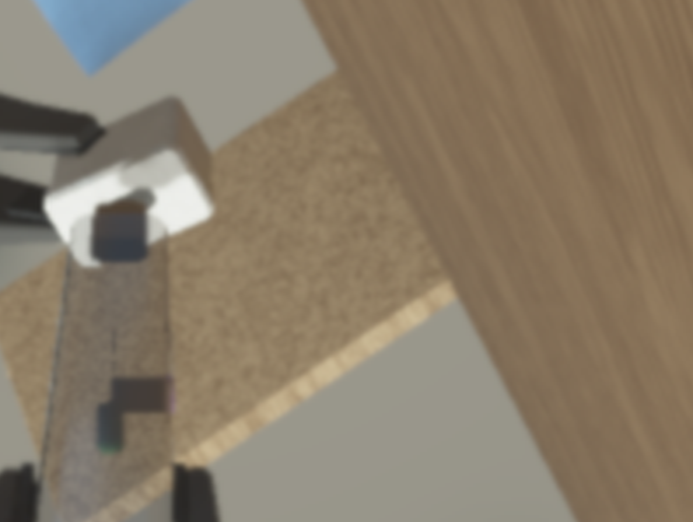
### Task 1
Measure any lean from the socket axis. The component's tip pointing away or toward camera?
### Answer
away

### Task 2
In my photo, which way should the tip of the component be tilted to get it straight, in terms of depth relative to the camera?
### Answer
Toward the camera

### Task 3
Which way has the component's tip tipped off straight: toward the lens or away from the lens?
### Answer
Away from the lens, by 5.1°.

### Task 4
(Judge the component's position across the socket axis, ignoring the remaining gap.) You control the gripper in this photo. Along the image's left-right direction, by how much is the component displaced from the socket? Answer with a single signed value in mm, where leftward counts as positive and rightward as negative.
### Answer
+1.2 mm

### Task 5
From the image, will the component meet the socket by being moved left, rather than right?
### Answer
No

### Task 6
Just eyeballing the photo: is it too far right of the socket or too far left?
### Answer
It's too far left.

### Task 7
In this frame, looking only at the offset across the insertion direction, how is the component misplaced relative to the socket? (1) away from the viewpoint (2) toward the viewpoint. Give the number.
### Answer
2

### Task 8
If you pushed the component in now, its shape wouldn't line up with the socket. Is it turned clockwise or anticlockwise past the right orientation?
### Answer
It's turned clockwise past it.
